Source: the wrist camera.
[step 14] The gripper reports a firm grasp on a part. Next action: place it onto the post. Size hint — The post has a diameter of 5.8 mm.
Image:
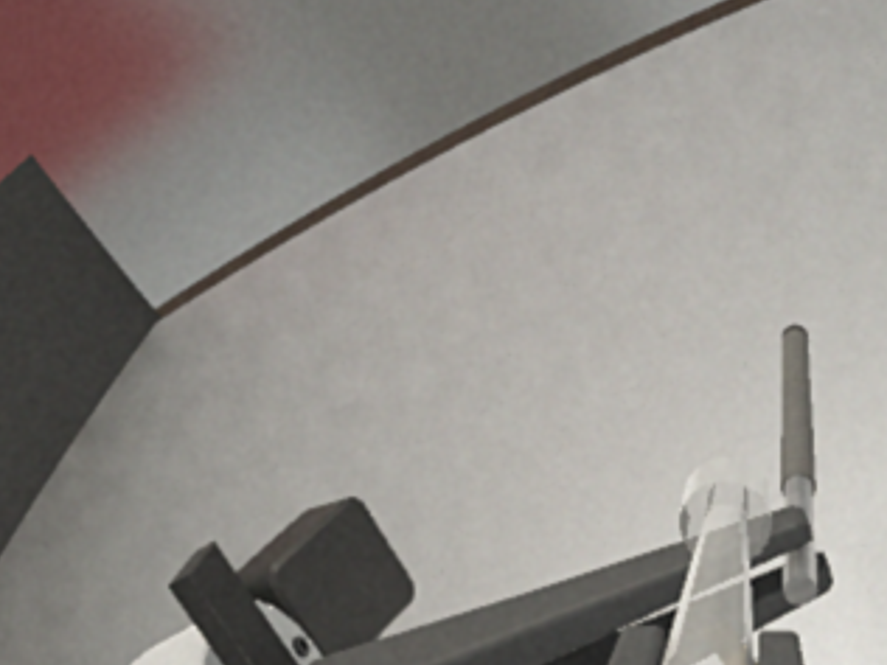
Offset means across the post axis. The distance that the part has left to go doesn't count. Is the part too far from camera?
No

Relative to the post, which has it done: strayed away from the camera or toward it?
toward

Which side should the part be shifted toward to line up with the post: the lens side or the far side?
the far side

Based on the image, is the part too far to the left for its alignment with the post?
Yes

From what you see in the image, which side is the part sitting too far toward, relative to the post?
The left

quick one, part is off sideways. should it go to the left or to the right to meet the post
to the right

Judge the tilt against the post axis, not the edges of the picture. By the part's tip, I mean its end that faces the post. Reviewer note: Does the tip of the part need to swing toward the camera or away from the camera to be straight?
The tip needs to swing 3.0° toward the camera.

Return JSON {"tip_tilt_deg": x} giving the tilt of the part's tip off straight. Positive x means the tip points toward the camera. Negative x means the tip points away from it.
{"tip_tilt_deg": -3.0}

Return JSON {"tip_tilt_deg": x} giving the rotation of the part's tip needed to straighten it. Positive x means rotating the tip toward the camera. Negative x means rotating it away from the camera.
{"tip_tilt_deg": 3.0}
